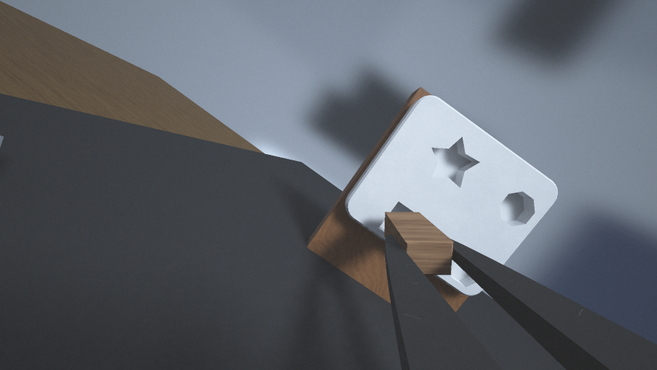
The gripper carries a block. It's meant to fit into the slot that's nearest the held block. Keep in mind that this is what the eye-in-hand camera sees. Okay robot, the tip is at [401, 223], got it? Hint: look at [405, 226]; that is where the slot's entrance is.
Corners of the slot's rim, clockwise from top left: [398, 201], [431, 224], [411, 250], [378, 228]
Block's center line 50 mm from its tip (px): [422, 251]
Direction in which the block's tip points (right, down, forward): [0.03, -0.16, 0.99]
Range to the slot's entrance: 21.6 cm
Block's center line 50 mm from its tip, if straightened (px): [424, 248]
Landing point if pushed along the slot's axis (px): [397, 220]
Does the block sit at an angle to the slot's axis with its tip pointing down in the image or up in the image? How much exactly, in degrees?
Up, 2°
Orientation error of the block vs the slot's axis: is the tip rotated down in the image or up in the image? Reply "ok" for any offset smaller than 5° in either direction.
ok
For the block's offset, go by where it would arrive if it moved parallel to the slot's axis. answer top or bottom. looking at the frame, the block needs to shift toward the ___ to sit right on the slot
bottom
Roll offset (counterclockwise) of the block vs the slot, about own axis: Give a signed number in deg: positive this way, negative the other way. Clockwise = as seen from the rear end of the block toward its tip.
35
